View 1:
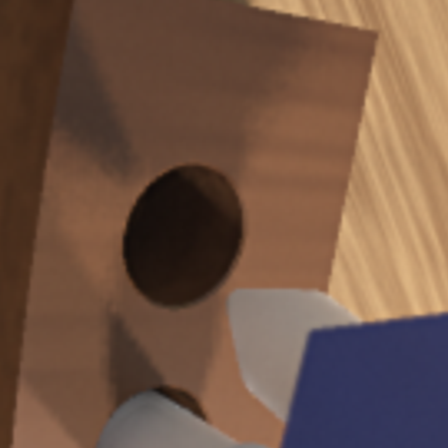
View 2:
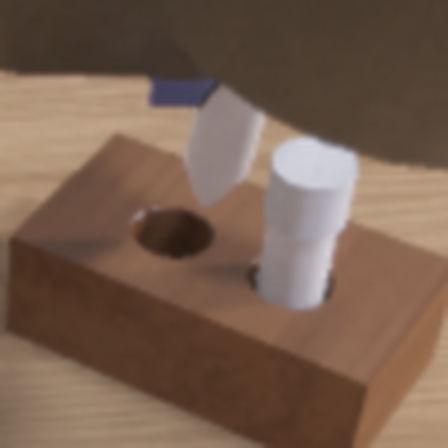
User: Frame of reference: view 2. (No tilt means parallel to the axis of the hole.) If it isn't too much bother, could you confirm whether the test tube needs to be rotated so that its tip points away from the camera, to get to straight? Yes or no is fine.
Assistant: No
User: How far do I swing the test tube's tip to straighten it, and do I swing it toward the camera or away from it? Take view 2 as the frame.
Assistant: 8.0°, toward the camera
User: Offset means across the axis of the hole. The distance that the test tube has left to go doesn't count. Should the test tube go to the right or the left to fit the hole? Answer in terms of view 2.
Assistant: It should go to the left.
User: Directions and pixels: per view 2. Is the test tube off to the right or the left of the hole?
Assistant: It's off to the right.
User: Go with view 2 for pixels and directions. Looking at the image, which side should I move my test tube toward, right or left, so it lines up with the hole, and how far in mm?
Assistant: Left, 4.7 mm
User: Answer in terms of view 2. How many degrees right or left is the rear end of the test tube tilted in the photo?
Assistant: 4.8° right.
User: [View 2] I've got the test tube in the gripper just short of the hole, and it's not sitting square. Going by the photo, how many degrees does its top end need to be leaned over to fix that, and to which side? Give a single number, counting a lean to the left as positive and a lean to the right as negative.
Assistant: 4.8°
